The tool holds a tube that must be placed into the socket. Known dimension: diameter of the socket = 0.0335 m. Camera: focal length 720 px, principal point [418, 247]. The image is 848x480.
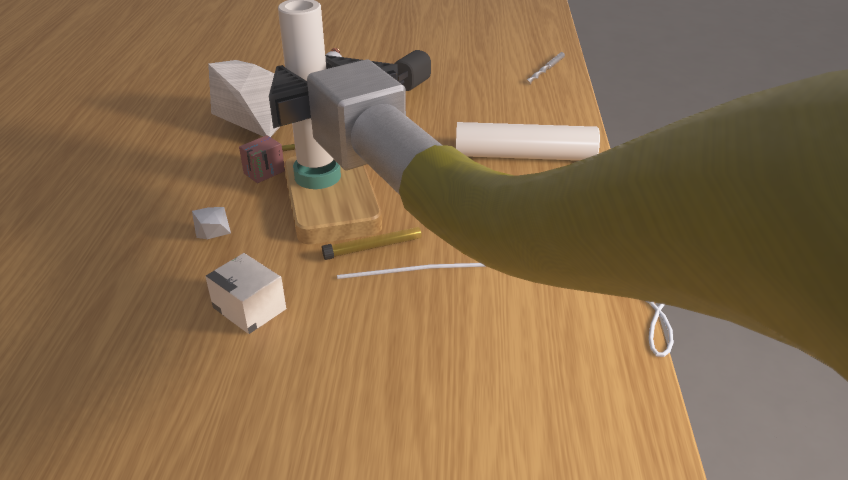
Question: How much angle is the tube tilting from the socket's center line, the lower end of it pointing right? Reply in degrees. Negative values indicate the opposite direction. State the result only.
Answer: 0.1

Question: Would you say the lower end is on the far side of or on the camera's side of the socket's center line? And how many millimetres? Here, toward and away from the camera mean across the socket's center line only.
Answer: 0.2 mm to the far side

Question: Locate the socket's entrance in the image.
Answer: [316, 164]

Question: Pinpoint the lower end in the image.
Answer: [315, 157]

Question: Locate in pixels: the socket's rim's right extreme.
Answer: [335, 162]

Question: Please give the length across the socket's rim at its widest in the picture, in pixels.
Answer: 39

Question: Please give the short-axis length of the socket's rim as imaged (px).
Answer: 20

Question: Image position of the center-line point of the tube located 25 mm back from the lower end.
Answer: [312, 131]

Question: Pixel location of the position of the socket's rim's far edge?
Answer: [315, 154]

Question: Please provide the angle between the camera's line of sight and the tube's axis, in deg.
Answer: 59.1

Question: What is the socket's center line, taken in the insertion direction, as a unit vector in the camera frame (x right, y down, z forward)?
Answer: [0.00, 0.79, 0.62]

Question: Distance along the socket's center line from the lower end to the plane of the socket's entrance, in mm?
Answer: 6.6 mm

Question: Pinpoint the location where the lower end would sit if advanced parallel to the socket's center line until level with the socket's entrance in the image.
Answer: [316, 164]

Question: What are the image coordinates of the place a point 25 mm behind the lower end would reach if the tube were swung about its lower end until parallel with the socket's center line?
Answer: [312, 131]
